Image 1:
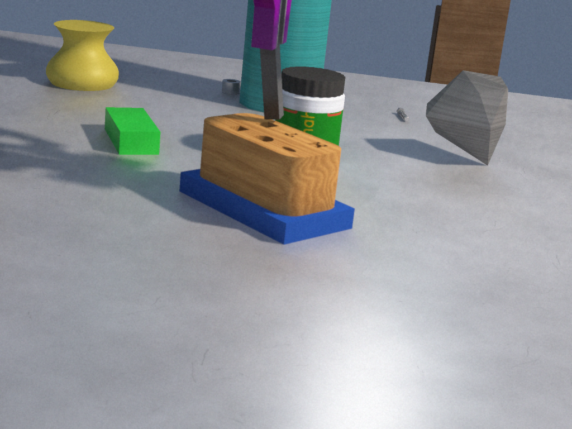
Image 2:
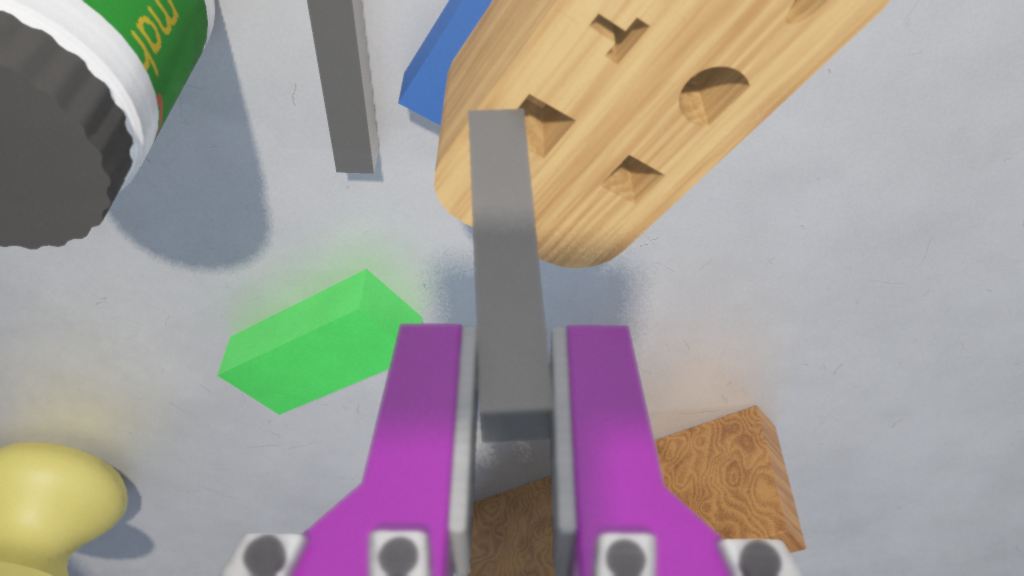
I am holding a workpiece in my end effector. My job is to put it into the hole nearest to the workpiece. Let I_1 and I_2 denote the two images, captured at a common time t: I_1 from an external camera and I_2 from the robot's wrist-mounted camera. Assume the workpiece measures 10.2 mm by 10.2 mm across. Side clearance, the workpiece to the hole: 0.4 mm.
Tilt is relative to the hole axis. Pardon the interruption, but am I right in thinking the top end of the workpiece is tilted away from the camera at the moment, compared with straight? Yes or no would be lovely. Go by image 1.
No
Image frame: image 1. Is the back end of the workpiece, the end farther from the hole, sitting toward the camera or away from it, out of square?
Toward the camera
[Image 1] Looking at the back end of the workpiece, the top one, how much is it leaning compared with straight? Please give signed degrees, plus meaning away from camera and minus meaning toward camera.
-2°
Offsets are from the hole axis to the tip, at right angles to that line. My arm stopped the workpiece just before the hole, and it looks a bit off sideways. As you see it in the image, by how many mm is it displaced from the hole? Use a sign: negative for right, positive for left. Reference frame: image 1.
-4.0 mm
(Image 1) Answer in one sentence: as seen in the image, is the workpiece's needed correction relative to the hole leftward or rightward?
Its needed correction is leftward.
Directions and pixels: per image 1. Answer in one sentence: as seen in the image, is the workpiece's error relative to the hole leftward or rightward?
Its error is rightward.
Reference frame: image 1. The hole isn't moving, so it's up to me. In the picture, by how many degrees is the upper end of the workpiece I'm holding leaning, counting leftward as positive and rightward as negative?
9°
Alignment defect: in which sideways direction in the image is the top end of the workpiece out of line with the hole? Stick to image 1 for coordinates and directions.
Left
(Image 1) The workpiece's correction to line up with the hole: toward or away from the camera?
Toward
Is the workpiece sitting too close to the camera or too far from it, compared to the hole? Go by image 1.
Too far
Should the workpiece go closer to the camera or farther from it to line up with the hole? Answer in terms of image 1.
Closer
